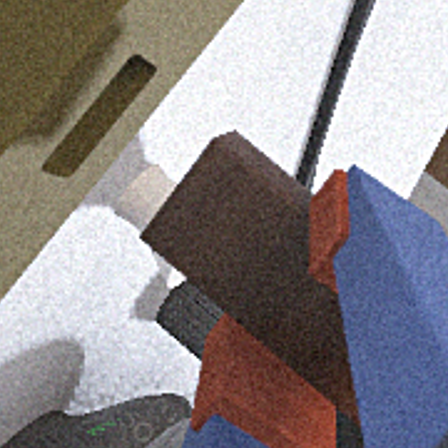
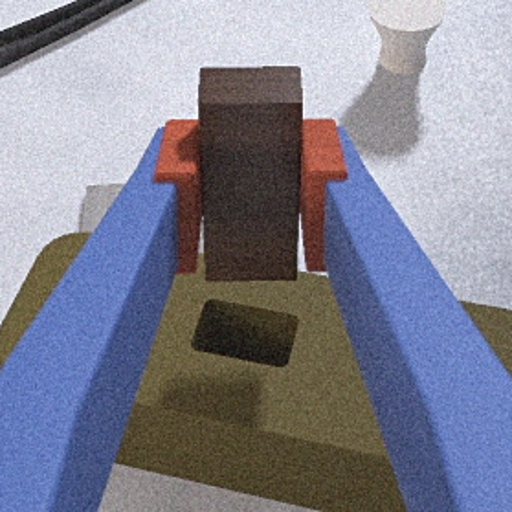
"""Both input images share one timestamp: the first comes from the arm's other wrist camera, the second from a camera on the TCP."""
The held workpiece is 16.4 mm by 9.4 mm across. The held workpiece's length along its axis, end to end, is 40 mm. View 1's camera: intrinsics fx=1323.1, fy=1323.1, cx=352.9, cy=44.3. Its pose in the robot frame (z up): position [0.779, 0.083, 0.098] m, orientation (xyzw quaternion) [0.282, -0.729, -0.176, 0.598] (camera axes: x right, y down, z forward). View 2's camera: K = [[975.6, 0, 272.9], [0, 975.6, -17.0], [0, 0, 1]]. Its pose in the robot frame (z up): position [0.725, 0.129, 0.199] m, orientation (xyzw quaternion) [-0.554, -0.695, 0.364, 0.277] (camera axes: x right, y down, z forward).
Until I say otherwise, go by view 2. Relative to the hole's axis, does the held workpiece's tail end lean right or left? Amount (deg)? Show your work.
Tip at (251, 260)
30 mm back along its center line: (250, 133)
If it were straight, that would be at (245, 141)
The difference has a component of 5.6 px right
At about 6.1 px/mm, that's 5.6 / 6.1 = 0.9 mm
Its tail end leans asin(0.9 / 30) = 2° that way, so its tip points left
=> right, 2 deg
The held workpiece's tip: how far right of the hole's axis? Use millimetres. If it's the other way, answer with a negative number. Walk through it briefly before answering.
Tip at (251, 260), hole at (245, 332)
Gap along the axis ≈ 12.4 mm
Pushed straight in, it lands at (253, 303)
Its miss has a component of 9.5 px right
Scale that way ≈ 5.38 px/mm
Offset = 9.5 / 5.38 = 1.8 mm
=> +1.8
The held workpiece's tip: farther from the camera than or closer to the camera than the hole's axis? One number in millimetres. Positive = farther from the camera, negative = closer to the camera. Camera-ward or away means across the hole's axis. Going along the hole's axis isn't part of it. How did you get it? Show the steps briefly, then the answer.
View 2: tip at (251, 260), hole at (245, 332)
View 1: tip at (188, 183), hole at (100, 117)
Let g be the gap along the axis, d the offset away from view 2's camera, and s the offset to the right in view 2
s ≈ 1.8 mm
In view 2 it looks 12.1 mm out along the axis: 0.57 g + 0.82 d - 0.01 s = 12.1
In view 1 it looks 13.8 mm out along the axis: 0.94 g + 0.31 d + 0.12 s = 13.8
Solving: g = 12.4 mm, d = 6.1 mm
=> +6.1
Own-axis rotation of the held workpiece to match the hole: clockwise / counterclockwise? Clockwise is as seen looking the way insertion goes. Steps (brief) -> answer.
Across its tip, its midline runs from (205, 261) to (296, 260)
Matched to the hole, that would run from (207, 252) to (295, 269)
So it's rolled about 15° counterclockwise
=> clockwise
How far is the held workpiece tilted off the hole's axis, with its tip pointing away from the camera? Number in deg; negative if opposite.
-3
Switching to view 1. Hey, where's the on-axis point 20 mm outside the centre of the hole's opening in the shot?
(221, 217)
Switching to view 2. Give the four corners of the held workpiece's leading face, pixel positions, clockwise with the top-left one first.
(206, 241), (295, 240), (297, 280), (204, 281)
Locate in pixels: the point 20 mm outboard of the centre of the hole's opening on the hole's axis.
(241, 261)
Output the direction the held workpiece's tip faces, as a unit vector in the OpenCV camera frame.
[-0.01, 0.85, 0.53]
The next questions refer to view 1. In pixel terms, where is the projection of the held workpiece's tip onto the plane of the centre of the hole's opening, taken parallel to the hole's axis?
(116, 123)
